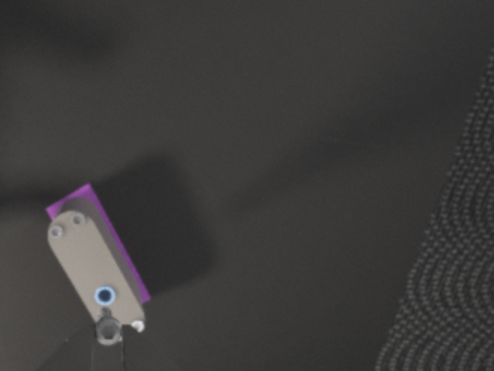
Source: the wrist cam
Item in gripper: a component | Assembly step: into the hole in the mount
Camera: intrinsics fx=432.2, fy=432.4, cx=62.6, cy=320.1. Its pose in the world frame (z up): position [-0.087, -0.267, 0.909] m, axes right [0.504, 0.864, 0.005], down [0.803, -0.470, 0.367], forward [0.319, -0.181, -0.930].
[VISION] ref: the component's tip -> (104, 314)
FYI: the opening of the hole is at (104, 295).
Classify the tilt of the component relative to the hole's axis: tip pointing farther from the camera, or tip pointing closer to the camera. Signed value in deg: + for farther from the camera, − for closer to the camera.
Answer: 12

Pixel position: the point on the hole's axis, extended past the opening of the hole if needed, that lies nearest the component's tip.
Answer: (104, 316)

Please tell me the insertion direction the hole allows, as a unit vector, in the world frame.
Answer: [0.00, 0.12, -0.99]

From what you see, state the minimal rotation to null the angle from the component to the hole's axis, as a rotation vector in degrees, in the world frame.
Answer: [9, 9, 1]

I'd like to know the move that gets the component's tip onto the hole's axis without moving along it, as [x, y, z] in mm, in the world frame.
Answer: [0.9, -0.6, -0.1]

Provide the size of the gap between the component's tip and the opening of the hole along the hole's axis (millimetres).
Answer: 23 mm

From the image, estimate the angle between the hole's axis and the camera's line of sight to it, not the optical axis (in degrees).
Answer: 22°

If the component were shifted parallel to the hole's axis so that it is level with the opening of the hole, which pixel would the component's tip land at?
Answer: (105, 293)

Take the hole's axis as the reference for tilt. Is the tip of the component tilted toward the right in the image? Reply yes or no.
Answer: no

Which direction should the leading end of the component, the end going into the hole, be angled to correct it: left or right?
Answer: right

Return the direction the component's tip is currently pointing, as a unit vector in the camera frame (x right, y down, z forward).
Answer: [0.05, -0.21, 0.98]

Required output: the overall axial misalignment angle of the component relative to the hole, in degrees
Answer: 13°
